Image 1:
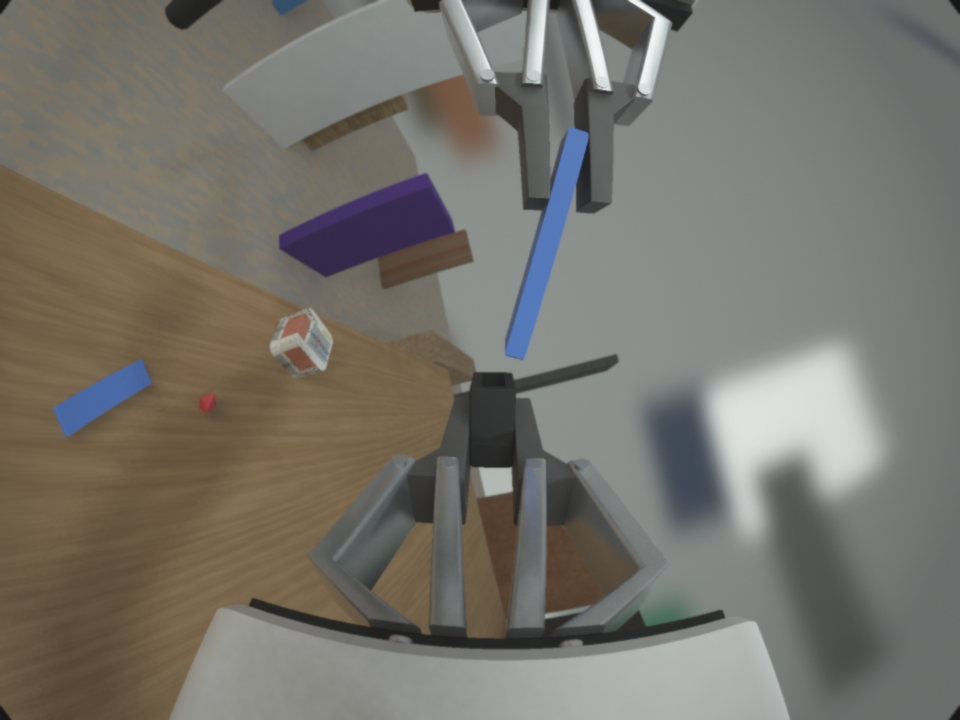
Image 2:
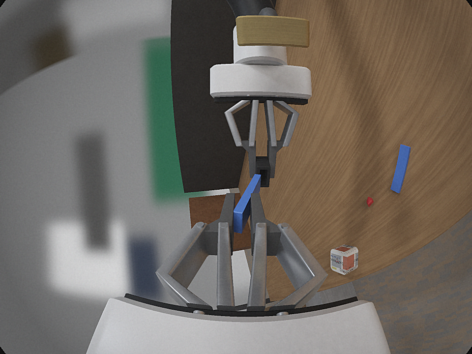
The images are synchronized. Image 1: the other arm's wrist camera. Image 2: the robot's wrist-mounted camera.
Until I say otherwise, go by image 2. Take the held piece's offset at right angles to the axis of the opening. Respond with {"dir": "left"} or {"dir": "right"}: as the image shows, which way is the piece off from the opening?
{"dir": "left"}

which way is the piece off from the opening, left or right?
left

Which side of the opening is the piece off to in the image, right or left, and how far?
Left, 7 mm

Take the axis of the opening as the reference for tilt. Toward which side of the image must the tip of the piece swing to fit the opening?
Left

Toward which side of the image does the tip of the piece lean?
Right

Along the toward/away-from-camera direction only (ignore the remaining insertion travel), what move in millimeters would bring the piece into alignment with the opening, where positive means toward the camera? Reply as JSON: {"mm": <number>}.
{"mm": -2}

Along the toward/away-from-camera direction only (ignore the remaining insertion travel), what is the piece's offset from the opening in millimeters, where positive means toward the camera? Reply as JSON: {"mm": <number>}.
{"mm": 2}

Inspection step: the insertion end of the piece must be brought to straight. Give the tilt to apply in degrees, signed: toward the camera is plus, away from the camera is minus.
12°

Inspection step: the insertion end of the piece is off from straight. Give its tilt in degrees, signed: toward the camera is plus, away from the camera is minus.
-12°

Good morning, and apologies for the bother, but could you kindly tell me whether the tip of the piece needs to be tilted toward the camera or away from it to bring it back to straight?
Toward
